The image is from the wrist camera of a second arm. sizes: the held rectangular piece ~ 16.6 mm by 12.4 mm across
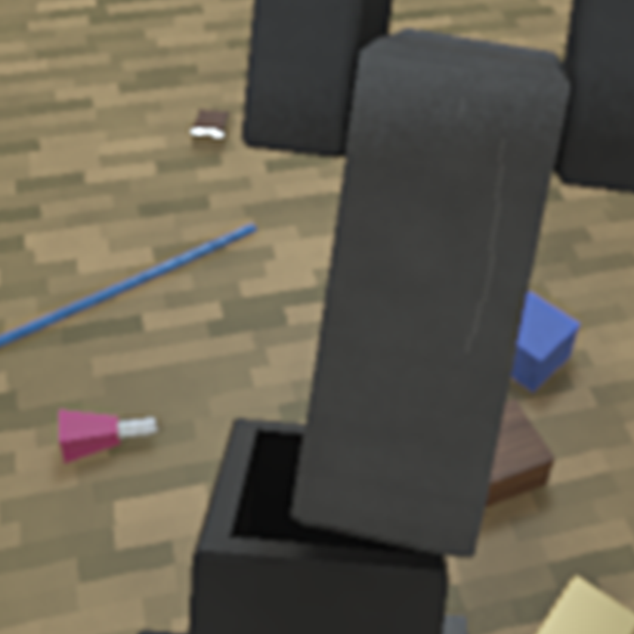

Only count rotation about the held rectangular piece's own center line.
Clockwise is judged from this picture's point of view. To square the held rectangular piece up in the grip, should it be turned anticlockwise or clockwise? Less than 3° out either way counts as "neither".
neither

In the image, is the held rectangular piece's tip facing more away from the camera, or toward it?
Away

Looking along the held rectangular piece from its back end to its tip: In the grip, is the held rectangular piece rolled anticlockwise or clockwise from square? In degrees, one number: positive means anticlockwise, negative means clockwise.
0
